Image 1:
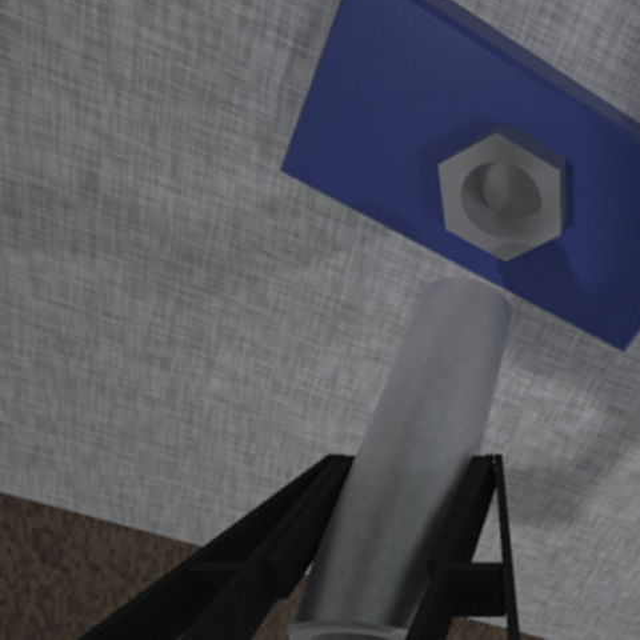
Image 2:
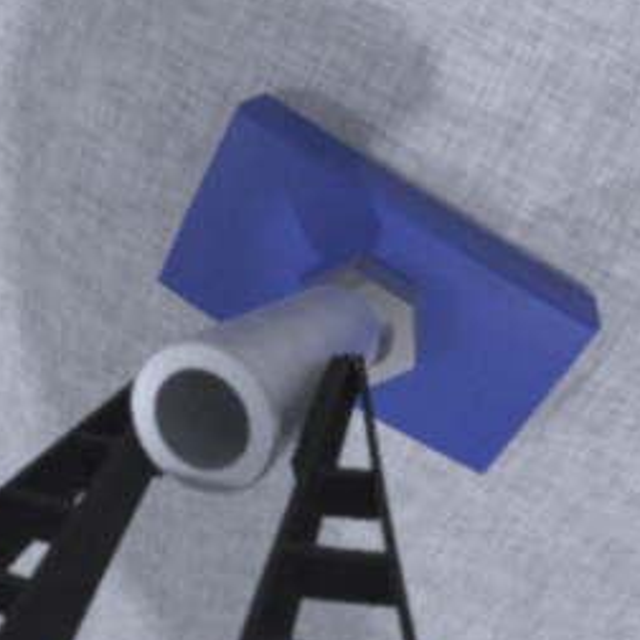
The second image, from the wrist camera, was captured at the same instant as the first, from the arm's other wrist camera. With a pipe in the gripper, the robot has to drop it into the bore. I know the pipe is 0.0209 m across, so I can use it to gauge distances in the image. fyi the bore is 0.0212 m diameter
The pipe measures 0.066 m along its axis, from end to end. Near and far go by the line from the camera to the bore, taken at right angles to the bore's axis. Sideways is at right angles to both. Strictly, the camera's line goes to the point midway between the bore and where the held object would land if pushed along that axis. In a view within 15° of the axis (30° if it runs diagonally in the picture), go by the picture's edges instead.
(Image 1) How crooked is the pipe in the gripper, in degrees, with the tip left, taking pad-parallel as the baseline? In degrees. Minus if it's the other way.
-1.1

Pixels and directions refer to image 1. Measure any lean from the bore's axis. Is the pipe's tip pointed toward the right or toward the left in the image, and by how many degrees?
Toward the left, 8.3°

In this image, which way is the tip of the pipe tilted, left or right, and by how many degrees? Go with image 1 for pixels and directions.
Left, 8.3 degrees

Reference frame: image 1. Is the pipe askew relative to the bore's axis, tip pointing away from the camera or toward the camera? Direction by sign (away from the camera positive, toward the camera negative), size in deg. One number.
-15.1

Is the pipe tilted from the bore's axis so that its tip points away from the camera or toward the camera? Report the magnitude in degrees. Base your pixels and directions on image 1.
15.1° toward

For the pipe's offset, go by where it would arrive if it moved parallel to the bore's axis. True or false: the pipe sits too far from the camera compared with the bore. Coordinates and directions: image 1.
True

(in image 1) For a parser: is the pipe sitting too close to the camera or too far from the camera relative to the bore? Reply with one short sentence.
It is too far from the camera.
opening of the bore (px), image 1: (501,200)
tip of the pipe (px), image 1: (466,309)
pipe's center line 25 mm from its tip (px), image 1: (437,402)
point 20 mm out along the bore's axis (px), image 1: (482,230)
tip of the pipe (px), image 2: (331,333)
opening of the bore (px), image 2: (354,333)
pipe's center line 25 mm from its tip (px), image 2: (296,356)
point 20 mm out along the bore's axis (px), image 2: (335,371)
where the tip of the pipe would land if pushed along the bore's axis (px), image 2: (361,279)
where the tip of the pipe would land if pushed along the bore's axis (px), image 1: (495,253)

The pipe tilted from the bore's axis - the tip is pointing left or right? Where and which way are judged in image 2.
right

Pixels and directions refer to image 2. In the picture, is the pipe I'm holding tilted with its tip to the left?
No
